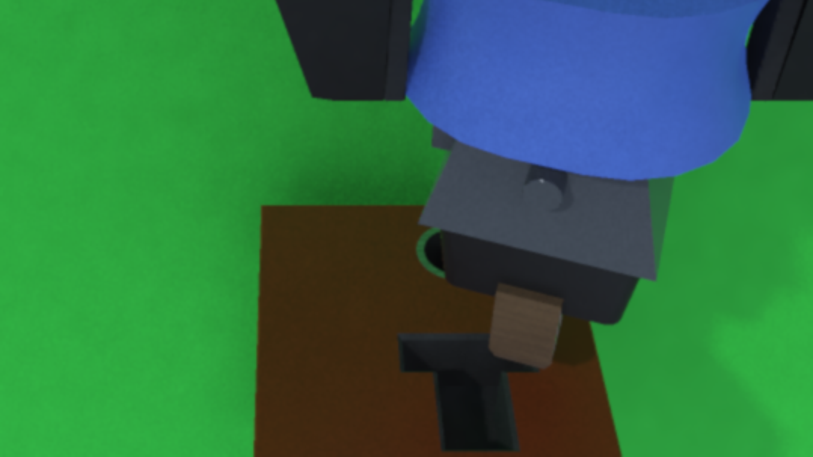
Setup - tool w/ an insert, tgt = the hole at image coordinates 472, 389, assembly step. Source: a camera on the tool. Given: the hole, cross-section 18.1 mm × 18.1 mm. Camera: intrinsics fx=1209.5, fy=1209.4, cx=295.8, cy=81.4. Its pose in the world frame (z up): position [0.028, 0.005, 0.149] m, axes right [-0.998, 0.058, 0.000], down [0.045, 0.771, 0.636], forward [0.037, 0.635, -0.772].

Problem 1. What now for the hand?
Twist the insert 20° counterclockwise, as seen from its tail end. Shift the insert 6.1 mm left and 6.7 mm closer to the camera. Then push it straight in.
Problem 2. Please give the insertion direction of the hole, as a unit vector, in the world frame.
[0.06, 1.00, 0.00]
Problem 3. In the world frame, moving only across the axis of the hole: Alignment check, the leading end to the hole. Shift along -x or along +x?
+x
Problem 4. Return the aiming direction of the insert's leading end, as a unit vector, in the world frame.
[0.04, 1.00, 0.01]
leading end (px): (529, 323)
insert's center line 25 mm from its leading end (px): (551, 192)
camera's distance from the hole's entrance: 17.4 cm
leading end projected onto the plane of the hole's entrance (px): (522, 360)
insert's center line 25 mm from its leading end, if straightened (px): (554, 193)
